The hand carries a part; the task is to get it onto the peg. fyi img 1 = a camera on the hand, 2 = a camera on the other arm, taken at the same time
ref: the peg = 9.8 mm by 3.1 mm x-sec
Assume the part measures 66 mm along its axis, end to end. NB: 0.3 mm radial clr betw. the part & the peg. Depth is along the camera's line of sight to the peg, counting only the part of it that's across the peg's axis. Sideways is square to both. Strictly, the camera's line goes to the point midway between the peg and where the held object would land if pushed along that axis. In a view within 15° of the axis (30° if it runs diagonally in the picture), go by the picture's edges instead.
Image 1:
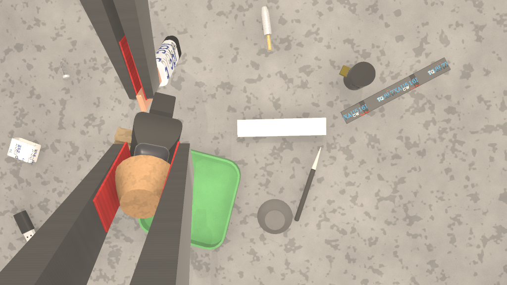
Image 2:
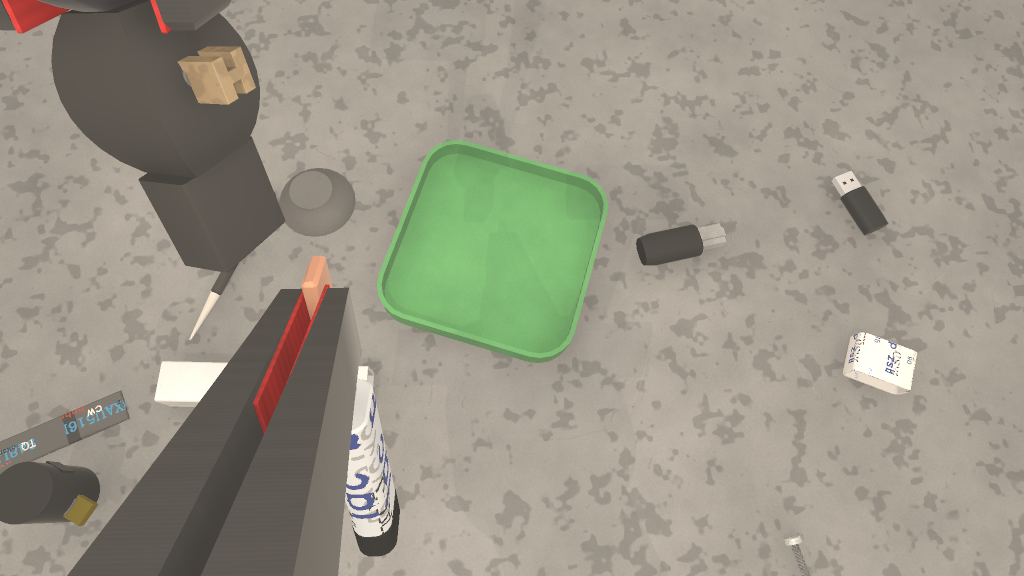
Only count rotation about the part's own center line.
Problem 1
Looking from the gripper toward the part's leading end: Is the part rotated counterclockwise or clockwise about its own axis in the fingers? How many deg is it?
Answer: Clockwise, 19 degrees
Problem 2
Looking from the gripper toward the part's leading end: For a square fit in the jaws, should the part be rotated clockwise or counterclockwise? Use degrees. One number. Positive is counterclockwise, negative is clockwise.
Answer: +19
